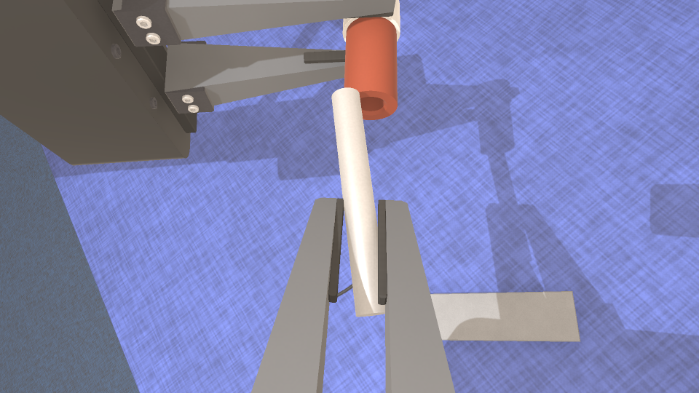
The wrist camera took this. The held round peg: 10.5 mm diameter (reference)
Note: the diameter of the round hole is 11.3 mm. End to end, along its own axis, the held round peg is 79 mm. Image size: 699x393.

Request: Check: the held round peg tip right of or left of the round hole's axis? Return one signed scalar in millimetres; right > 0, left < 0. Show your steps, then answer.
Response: Leading end at [345, 95], round hole at [370, 106]
Gap along the axis ≈ 3.0 mm
Pushed straight in, it lands at [345, 89]
Its miss has a component of 25.0 px left
Scale that way ≈ 2.57 px/mm
Offset = 25.0 / 2.57 = 9.7 mm
So: -9.7
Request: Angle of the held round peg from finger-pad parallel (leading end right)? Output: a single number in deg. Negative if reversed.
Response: -9
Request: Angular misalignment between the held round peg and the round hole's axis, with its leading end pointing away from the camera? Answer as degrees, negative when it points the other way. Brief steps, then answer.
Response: Leading end at [345, 95]
50 mm back along its center line: [361, 223]
If it were straight, that would be at [340, 224]
The difference has a component of 0.1 px towards the camera
At about 0.83 px/mm, that's 0.1 / 0.83 = 0.1 mm
Its back end leans asin(0.1 / 50) = 0° that way
So: 0
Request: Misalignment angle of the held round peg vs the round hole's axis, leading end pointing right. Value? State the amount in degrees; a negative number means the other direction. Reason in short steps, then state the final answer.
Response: Leading end at [345, 95]
50 mm back along its center line: [361, 223]
If it were straight, that would be at [340, 224]
The difference has a component of 20.6 px right
At about 3.0 px/mm, that's 20.6 / 3.0 = 6.9 mm
Its back end leans asin(6.9 / 50) = 8° that way, so its leading end points left
So: -8
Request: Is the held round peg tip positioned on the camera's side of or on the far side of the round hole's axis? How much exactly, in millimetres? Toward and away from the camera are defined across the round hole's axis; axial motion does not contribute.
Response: camera's side, 11.6 mm
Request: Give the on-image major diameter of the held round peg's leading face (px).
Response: 28 px
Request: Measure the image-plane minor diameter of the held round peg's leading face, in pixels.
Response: 16 px
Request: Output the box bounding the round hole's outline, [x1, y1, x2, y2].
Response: [356, 98, 384, 113]
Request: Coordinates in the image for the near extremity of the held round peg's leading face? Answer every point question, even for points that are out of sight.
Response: [345, 87]
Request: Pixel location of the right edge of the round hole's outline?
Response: [384, 106]
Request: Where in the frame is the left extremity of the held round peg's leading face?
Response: [331, 97]
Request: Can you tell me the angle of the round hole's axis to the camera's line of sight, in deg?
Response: 58°
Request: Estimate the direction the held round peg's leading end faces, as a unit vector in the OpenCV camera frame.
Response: [-0.11, -0.93, 0.34]
